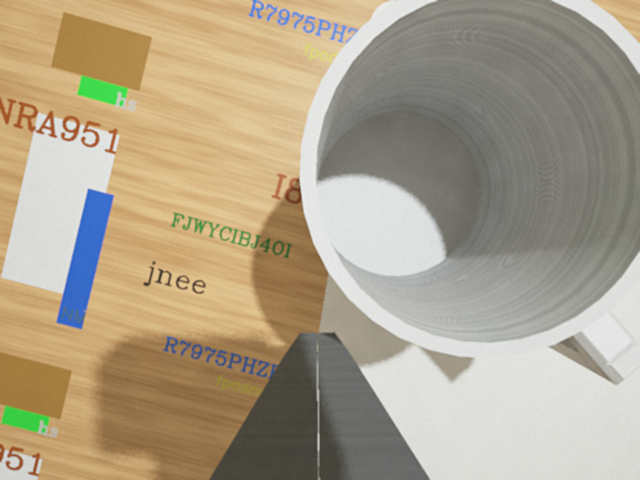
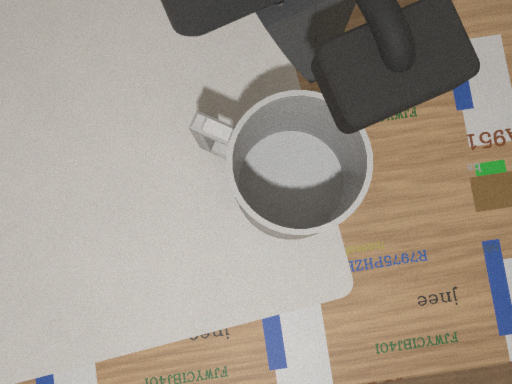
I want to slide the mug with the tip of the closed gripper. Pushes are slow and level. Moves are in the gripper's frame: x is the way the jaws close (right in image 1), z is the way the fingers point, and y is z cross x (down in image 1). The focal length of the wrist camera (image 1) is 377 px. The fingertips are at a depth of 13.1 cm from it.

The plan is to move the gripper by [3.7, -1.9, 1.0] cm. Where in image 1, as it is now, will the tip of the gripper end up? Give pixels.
[423, 279]

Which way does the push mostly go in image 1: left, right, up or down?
right

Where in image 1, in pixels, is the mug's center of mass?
[429, 201]

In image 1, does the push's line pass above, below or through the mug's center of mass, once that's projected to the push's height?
Below it

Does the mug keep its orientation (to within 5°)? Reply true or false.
false

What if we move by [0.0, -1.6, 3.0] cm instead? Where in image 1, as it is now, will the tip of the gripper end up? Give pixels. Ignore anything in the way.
[316, 254]

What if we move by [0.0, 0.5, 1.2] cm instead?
[317, 327]
